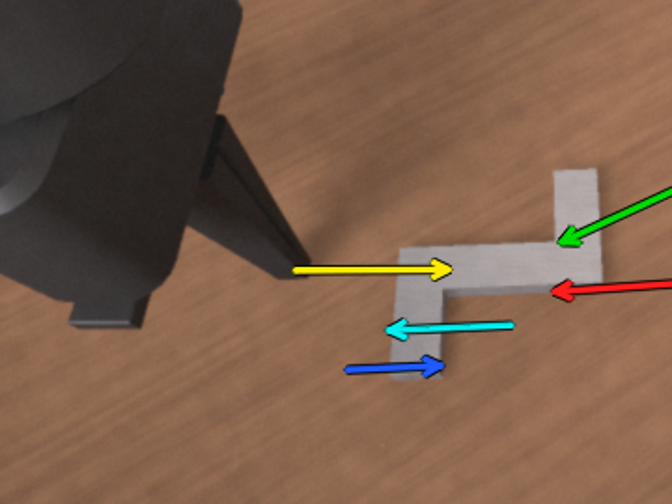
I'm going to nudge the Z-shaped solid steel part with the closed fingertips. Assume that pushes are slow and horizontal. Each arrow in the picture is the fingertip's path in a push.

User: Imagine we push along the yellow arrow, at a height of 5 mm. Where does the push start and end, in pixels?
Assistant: From (295, 270) to (448, 269)

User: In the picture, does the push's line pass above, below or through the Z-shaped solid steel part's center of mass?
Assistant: Through it

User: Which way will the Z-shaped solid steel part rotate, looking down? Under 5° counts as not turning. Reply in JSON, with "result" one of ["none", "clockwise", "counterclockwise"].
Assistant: {"result": "none"}
